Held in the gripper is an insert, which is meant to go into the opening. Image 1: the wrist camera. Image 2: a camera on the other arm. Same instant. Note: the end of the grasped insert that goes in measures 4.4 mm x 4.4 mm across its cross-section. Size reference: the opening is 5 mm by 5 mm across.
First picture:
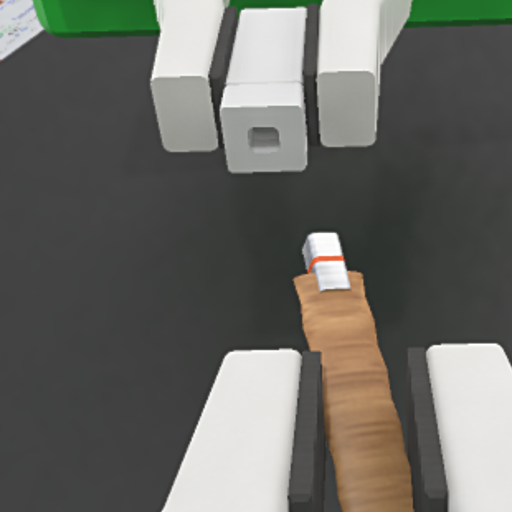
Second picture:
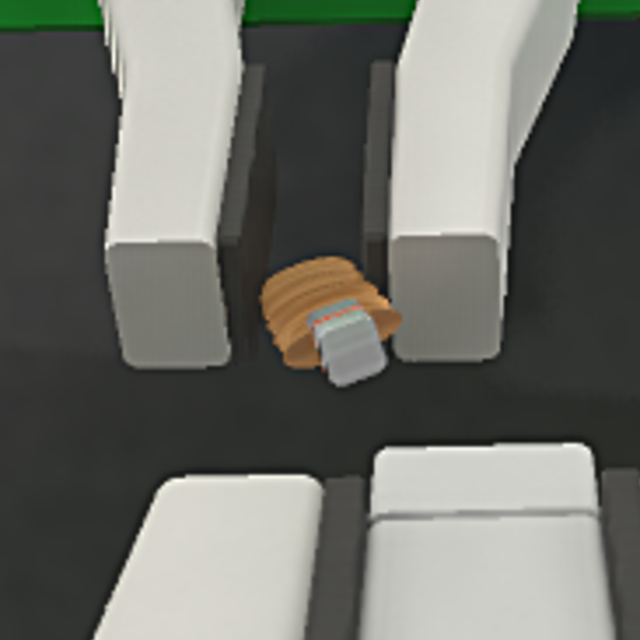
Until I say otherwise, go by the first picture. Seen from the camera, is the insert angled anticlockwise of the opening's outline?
No

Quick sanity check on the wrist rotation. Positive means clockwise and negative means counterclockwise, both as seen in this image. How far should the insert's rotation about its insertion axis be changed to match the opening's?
-15°

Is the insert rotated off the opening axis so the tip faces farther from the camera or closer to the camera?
Closer

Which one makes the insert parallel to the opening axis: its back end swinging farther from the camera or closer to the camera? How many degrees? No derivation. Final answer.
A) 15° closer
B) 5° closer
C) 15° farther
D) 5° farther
A

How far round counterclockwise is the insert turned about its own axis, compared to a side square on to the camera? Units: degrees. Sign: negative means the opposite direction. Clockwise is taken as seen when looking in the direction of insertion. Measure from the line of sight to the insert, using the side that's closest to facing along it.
-21

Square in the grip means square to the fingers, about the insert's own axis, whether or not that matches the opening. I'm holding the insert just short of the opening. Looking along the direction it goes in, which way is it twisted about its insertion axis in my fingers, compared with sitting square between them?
Clockwise

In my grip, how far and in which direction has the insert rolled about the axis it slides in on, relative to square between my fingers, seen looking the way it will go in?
17° clockwise

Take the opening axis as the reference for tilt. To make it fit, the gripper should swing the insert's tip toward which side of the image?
Right

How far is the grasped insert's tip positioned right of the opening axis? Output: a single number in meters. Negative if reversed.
0.009

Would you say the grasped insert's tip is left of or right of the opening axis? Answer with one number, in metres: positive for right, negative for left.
0.009
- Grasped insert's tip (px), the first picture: [319, 241]
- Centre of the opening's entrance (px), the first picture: [263, 140]
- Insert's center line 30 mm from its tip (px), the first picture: [369, 456]
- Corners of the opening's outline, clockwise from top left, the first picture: [246, 127], [278, 126], [280, 152], [249, 152]
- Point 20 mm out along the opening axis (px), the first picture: [253, 221]
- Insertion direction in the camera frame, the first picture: [-0.02, -0.61, 0.80]
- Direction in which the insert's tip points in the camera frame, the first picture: [-0.22, -0.79, 0.58]
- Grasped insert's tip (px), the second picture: [352, 352]
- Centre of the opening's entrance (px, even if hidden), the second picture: [485, 541]
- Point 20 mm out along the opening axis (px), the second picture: [482, 378]
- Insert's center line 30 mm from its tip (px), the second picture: [310, 290]
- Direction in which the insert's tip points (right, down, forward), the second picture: [0.21, -0.01, -0.98]
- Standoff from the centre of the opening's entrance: 0.025 m
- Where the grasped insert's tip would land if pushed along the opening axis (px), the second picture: [327, 547]
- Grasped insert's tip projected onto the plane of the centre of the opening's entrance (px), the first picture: [322, 138]
